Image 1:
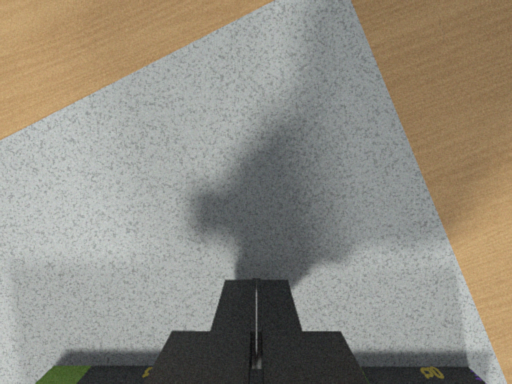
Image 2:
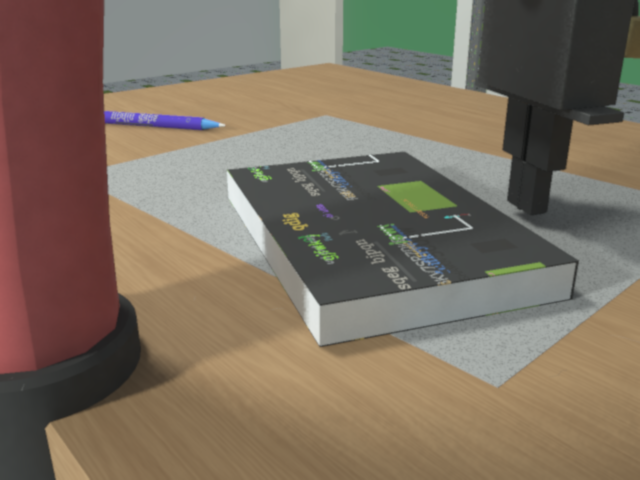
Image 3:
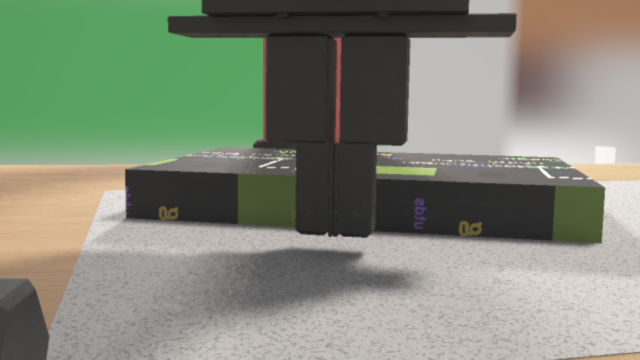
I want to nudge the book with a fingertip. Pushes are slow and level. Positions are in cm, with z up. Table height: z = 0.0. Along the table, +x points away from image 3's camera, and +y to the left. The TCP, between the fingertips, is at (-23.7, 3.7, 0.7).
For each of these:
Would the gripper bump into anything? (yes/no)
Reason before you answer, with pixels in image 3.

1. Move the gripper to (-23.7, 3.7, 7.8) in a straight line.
Path of the gripper's tip: (335, 233) to (339, 36)
Height above the table: 0.7 cm to 7.8 cm
Nothing is in the way.
Answer: no
